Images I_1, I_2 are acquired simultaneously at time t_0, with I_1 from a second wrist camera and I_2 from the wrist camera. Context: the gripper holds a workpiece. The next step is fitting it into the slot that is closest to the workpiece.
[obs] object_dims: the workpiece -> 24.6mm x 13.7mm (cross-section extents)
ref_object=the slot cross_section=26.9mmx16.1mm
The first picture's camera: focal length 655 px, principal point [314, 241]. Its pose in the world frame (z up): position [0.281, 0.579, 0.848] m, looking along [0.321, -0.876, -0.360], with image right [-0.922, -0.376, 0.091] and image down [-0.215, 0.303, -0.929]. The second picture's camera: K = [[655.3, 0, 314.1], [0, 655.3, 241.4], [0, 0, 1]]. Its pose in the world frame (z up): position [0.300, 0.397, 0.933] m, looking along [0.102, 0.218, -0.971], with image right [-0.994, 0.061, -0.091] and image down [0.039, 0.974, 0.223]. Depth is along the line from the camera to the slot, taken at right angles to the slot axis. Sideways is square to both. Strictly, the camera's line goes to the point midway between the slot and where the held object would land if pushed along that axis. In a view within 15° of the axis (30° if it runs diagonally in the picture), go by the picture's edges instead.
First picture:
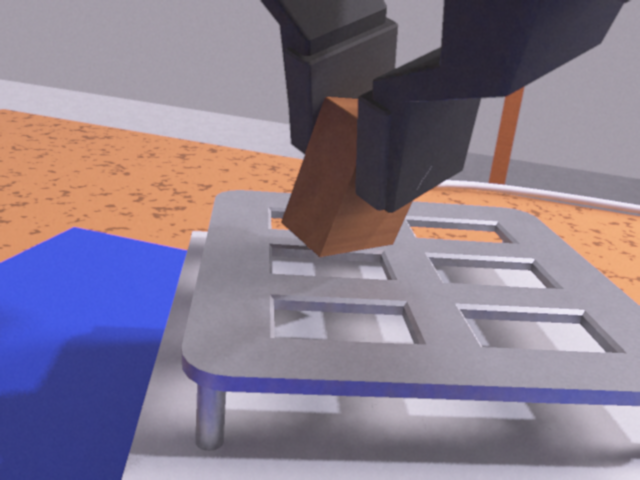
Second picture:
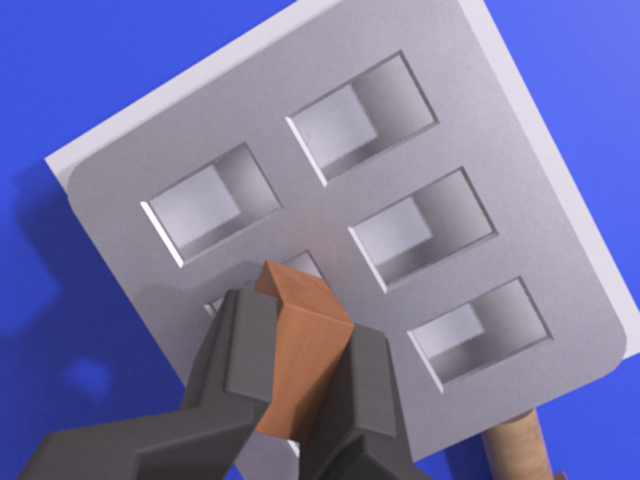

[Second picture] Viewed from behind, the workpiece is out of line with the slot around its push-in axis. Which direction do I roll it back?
Clockwise
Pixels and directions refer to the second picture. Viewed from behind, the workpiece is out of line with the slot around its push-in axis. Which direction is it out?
Counterclockwise
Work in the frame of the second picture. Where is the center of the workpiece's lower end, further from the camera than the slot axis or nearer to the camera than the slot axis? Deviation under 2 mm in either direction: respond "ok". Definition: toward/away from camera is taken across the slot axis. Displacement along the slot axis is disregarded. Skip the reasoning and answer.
ok
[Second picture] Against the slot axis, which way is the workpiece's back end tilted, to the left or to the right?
Right
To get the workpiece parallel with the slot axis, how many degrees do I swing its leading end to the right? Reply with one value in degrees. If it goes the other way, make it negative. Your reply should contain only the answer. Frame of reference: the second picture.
14
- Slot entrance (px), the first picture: [330, 261]
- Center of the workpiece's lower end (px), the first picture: [338, 234]
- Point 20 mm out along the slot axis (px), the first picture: [339, 178]
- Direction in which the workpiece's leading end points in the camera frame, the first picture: [-0.32, 0.83, 0.45]
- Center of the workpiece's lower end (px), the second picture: [275, 319]
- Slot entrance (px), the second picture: [274, 309]
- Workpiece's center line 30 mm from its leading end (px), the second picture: [294, 376]
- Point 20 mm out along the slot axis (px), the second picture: [259, 340]
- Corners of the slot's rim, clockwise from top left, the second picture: [208, 306], [306, 253], [341, 312], [243, 362]
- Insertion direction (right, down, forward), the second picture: [0.09, -0.22, 0.97]
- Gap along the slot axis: 6.9 mm
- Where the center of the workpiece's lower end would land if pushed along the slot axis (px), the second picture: [279, 309]
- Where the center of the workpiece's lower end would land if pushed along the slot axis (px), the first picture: [335, 262]
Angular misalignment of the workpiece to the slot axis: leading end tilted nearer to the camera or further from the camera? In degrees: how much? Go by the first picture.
Further, 6°
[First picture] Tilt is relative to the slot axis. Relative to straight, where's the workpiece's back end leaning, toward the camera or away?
It's leaning toward the camera.
